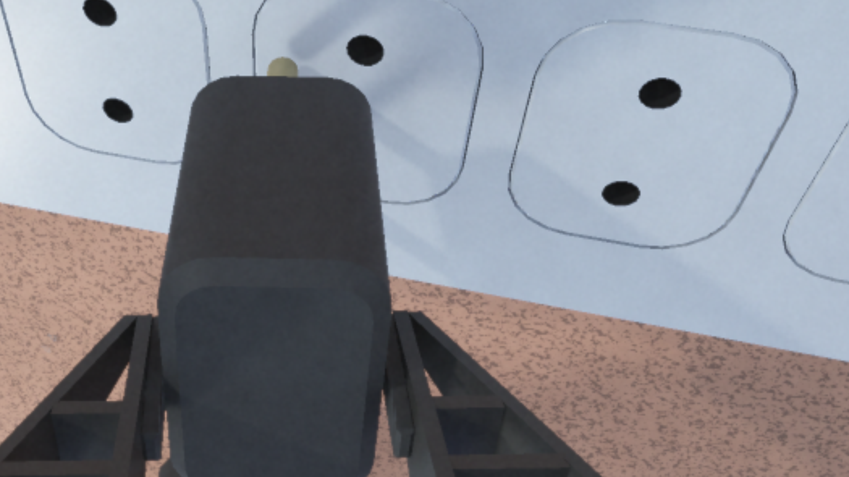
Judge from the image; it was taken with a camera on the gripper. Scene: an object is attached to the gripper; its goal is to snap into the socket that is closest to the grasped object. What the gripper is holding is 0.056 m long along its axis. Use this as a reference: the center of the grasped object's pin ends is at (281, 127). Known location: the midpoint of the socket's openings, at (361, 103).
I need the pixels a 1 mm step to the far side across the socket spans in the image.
5.2
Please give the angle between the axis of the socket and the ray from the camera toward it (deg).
42
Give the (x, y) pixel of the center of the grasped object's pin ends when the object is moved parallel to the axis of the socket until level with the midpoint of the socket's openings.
(287, 110)
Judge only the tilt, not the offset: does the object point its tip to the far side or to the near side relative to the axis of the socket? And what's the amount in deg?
15° to the far side
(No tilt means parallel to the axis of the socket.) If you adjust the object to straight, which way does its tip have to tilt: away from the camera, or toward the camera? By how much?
Toward the camera, 15 degrees
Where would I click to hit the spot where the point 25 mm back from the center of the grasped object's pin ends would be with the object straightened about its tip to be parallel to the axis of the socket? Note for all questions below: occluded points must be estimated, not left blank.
(236, 253)
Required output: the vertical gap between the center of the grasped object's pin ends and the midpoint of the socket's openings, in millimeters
3.8
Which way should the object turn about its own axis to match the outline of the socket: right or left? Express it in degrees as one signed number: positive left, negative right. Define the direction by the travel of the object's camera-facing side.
0
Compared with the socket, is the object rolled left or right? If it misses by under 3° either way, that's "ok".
ok
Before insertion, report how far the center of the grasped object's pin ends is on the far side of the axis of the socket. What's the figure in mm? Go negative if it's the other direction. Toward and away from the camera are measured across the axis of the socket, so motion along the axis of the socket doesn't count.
+5.9
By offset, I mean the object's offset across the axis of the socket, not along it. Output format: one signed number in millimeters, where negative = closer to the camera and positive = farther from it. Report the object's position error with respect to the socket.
5.9
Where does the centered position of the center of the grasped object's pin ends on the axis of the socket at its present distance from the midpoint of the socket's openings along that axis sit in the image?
(355, 120)
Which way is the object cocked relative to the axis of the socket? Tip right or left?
left
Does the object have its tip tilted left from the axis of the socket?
yes
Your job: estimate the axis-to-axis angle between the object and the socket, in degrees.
18
